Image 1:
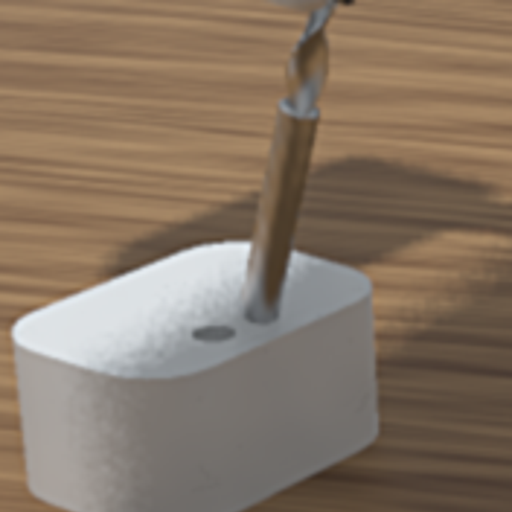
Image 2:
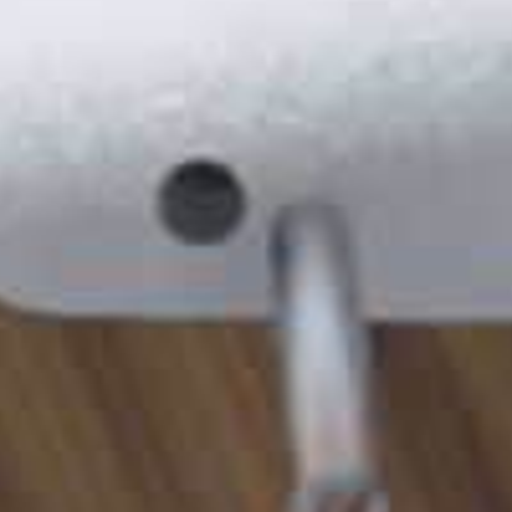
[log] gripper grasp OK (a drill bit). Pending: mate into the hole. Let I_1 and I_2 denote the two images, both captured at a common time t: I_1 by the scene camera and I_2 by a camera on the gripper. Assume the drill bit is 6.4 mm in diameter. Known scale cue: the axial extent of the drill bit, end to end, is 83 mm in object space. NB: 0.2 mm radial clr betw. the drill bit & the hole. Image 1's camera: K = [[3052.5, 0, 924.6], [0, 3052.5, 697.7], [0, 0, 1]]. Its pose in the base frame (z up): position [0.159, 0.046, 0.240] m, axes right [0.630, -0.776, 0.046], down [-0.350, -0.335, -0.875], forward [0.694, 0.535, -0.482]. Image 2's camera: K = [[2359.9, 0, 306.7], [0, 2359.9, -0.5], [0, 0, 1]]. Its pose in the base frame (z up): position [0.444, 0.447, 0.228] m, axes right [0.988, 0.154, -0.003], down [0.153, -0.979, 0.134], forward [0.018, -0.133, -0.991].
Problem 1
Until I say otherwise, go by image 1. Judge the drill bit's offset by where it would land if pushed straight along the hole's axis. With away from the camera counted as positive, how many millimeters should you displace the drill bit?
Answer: -4.7 mm
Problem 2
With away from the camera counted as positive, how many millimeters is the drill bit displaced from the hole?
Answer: 4.7 mm
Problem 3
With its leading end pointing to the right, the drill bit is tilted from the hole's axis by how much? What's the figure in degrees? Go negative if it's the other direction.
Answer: -13
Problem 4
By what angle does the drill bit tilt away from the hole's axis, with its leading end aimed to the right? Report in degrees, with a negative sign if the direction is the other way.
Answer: -13
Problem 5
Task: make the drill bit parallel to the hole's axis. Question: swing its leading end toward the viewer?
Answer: Yes
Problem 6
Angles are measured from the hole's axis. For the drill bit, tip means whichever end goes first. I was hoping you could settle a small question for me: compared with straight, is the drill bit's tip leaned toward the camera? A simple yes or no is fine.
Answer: No
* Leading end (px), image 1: [257, 315]
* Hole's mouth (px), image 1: [213, 333]
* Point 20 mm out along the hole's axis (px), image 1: [204, 212]
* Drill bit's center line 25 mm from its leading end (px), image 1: [285, 176]
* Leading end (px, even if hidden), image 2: [309, 230]
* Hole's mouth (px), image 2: [201, 202]
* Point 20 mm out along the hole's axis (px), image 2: [187, 268]
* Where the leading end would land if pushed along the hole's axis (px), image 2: [309, 228]
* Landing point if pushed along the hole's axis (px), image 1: [258, 320]
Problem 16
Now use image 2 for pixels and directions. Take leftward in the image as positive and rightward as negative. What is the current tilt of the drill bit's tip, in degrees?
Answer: 3°
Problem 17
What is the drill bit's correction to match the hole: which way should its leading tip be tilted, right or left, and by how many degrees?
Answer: Right, 3 degrees
